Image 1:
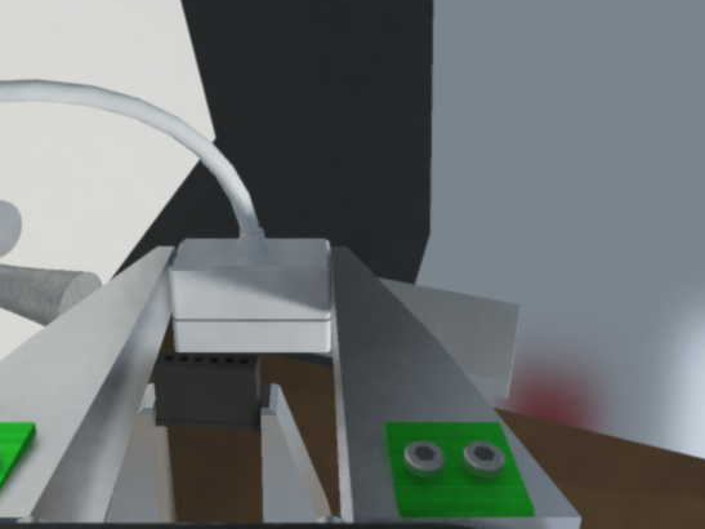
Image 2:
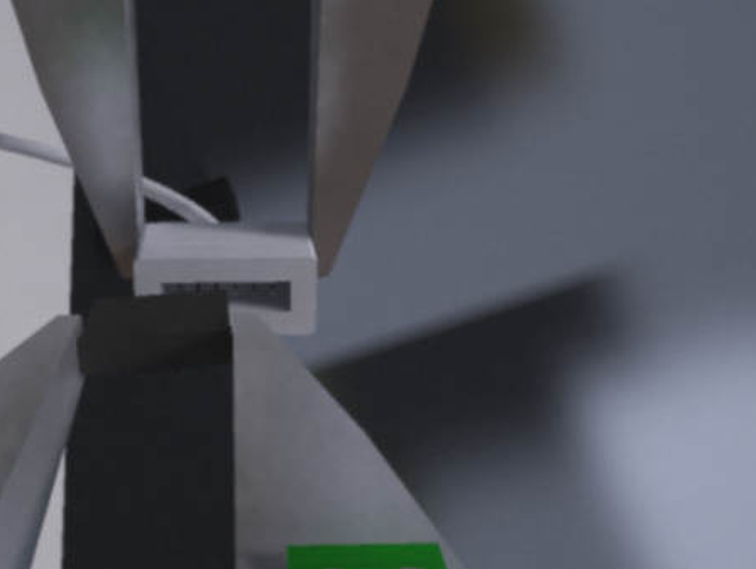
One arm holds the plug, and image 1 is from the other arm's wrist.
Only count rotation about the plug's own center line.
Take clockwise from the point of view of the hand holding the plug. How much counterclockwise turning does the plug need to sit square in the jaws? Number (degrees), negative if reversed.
-3.9
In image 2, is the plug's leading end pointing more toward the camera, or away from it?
Away
